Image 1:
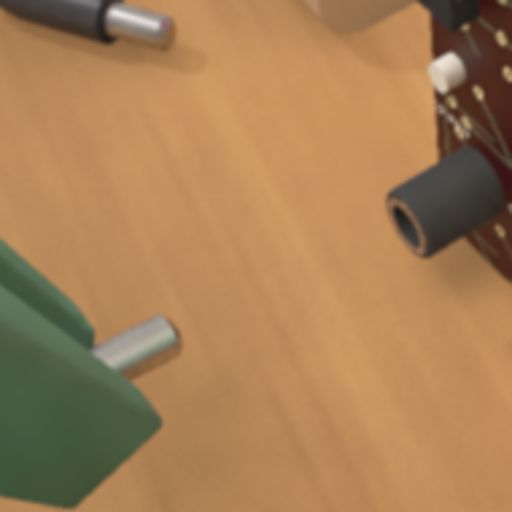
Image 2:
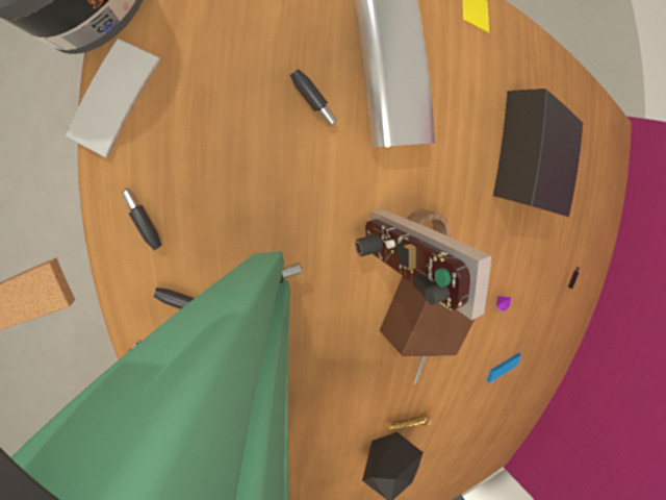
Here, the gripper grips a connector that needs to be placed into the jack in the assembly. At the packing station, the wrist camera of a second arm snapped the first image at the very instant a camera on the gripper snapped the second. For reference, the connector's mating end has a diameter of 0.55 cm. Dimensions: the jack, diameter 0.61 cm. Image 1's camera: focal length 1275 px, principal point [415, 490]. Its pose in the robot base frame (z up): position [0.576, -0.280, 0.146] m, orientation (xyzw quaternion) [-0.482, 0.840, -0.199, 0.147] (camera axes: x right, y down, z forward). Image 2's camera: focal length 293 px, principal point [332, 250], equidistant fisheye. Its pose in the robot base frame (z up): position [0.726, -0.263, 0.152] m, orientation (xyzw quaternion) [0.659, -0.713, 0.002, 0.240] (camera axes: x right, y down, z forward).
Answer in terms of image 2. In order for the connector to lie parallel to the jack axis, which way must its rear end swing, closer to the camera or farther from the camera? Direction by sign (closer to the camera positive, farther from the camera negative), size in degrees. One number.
-6
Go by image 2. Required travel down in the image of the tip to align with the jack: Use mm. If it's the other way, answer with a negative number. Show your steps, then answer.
Tip at [301, 267], jack at [358, 248]
Gap along the axis ≈ 33.2 mm
Pushed straight in, it lands at [362, 250]
Its miss has a component of 3.9 px down in the image
Scale that way ≈ 1.92 px/mm
Offset = 3.9 / 1.92 = 2.0 mm
Final answer: -2.0
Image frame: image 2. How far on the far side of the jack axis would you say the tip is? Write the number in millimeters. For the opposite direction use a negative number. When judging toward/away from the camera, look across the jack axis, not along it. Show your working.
Image 2: tip at [301, 267], jack at [358, 248]
Image 1: tip at [174, 332], jack at [406, 226]
Let g be the gap along the axis, d the offset away from image 2's camera, and s the offset downward in image 2
s ≈ 2.1 mm
In image 2 it looks 29.1 mm out along the axis: 0.93 g + 0.36 d = 29.1
In image 1 it looks -3.4 mm across the axis (down is positive): 0.87 d + 0.5 s = -3.4
Solving: g = 33.3 mm, d = -5.1 mm
Final answer: -5.1
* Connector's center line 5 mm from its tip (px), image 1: [137, 351]
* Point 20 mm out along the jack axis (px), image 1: [276, 305]
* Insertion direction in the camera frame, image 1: [0.81, -0.54, 0.24]
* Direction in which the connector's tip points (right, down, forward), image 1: [0.81, -0.48, 0.34]
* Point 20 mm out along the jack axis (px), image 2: [323, 257]
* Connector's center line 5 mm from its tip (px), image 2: [291, 270]
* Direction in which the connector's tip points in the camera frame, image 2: [0.89, -0.27, 0.37]
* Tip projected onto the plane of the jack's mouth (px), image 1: [402, 196]
